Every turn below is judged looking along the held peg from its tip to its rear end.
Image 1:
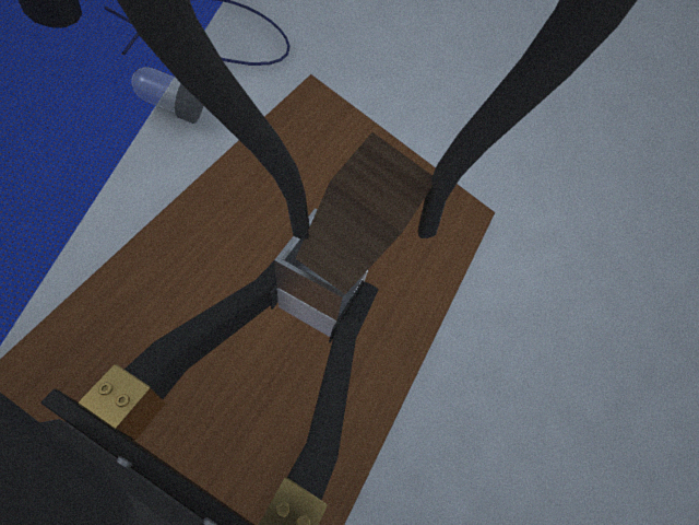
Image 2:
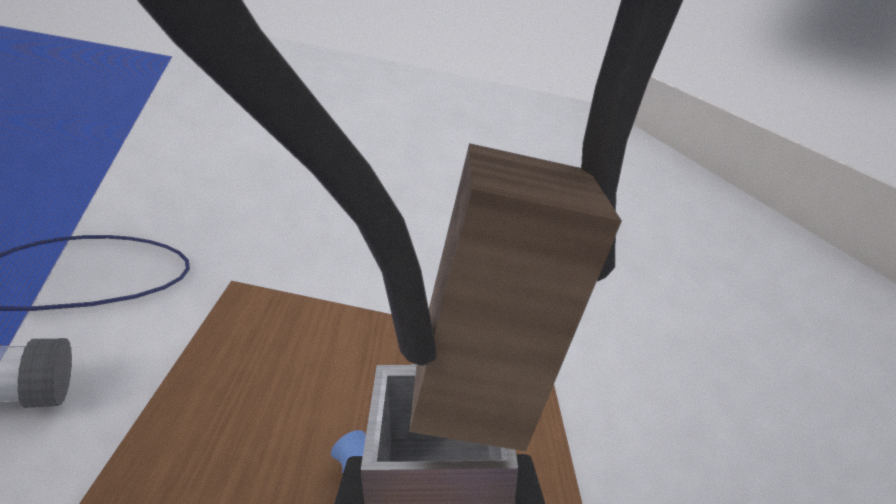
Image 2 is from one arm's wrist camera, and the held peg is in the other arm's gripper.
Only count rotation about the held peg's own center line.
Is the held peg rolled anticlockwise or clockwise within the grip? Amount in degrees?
Anticlockwise, 32 deg
